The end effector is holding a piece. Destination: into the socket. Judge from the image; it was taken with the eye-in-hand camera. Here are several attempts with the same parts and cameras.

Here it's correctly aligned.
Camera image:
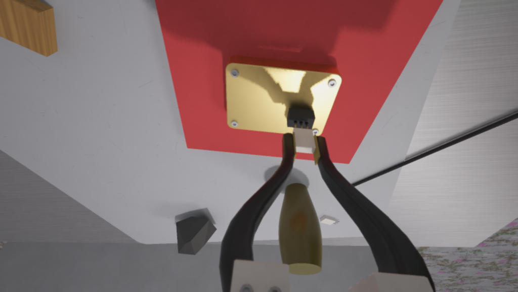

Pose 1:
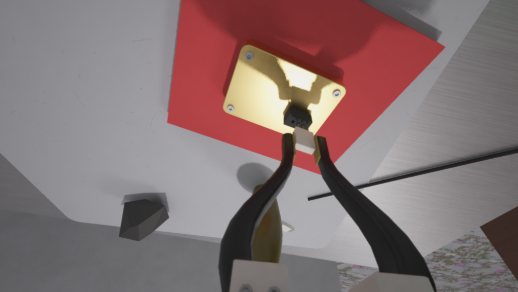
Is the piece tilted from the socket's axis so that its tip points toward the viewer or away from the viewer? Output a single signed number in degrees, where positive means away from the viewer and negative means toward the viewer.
3

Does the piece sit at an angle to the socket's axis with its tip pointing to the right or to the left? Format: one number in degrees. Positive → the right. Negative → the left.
1

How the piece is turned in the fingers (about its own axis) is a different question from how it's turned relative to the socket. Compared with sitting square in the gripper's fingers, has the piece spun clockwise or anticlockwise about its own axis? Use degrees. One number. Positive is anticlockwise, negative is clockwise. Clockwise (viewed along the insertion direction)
-14
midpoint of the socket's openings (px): (297, 123)
